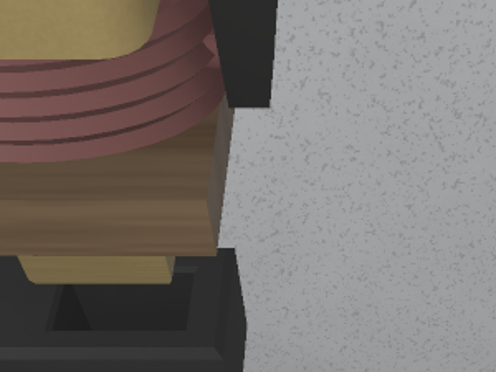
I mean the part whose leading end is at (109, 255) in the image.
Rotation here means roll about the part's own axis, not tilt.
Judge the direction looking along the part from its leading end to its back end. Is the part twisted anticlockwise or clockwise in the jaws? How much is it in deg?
0°
